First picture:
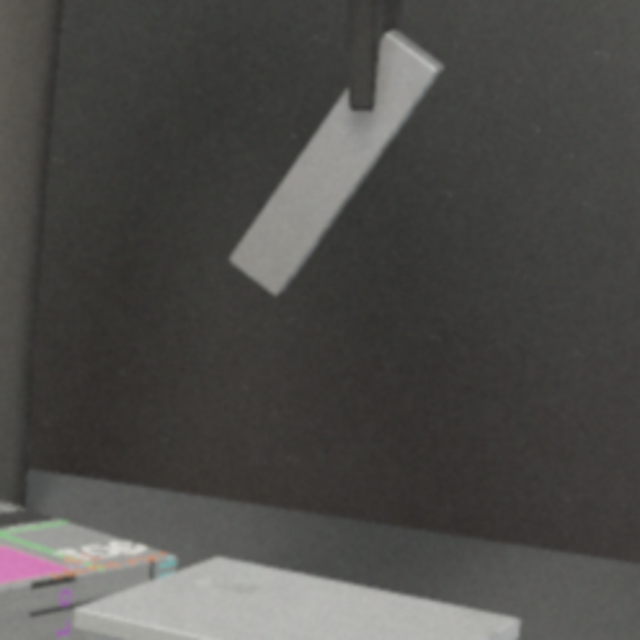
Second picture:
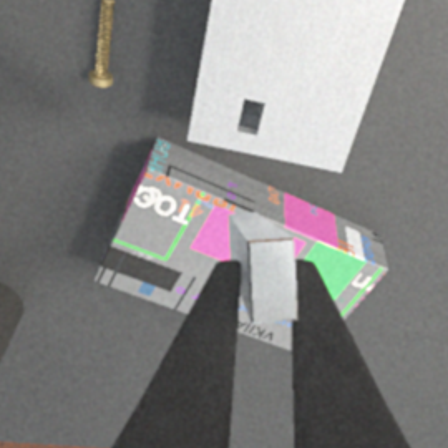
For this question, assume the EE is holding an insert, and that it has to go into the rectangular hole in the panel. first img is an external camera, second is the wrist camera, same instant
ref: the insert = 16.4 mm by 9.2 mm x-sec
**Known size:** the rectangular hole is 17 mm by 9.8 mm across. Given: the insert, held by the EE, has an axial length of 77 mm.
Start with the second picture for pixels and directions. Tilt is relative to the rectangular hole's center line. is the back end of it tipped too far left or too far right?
right
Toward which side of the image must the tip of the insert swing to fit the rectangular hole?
Right
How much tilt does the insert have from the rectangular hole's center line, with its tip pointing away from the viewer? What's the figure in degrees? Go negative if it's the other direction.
34
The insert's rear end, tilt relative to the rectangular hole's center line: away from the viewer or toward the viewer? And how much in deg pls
Toward, 34°
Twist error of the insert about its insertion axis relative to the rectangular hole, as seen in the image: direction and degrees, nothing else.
counterclockwise 14°
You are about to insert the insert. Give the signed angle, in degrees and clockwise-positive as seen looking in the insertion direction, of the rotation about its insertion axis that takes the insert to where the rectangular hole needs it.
+14°
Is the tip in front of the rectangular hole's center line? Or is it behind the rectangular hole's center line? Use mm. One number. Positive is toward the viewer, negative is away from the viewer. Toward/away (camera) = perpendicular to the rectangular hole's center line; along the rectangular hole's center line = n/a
2.8
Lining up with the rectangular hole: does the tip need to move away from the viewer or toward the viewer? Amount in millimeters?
Away, 2.8 mm
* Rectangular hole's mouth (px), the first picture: x=228, y=585
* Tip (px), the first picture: x=256, y=274
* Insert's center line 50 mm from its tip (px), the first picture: x=357, y=131
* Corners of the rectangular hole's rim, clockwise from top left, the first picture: x=193, y=583, x=211, y=576, x=262, y=587, x=245, y=594
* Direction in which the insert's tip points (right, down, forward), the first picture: [-0.53, 0.75, 0.39]
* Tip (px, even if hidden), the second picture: x=242, y=238
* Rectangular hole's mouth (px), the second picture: x=250, y=117
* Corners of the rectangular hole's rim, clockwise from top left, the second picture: x=244, y=98, x=265, y=103, x=257, y=135, x=236, y=131
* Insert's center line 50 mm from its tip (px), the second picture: x=258, y=260
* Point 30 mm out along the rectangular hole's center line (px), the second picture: x=248, y=151
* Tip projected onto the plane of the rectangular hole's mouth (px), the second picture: x=252, y=111
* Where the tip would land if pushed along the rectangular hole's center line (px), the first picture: x=236, y=587
